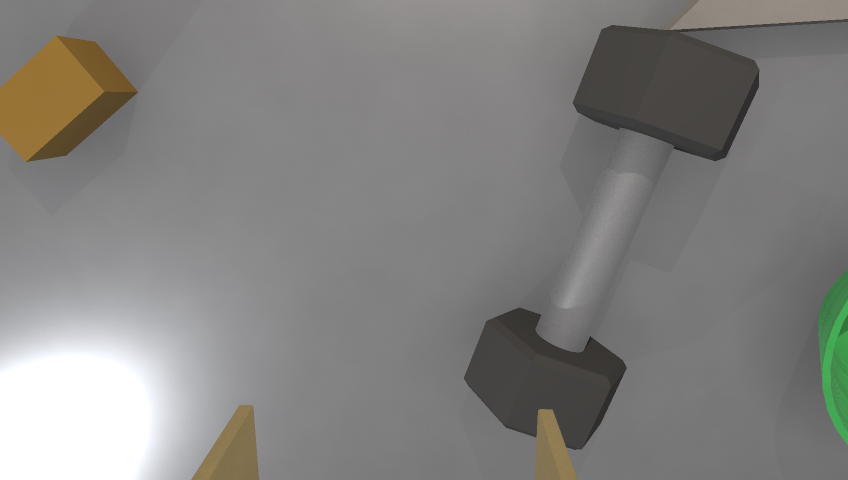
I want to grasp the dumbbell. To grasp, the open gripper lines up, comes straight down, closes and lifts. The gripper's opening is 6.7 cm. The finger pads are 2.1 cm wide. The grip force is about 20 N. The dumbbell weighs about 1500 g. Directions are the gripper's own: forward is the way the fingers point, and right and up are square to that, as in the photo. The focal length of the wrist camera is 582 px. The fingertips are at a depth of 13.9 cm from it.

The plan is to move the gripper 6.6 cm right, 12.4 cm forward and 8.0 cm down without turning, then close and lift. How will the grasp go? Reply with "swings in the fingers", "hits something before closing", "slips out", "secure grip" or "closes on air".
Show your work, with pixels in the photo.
Open fingertips: (483, 444) and (624, 446)
Their height above the table: 4.2 cm
Way in: clear.
The fingers overlap it by 1.8 cm from their tips.
They meet a corner or a slope.
That's too steep for friction to hold.
Answer: slips out
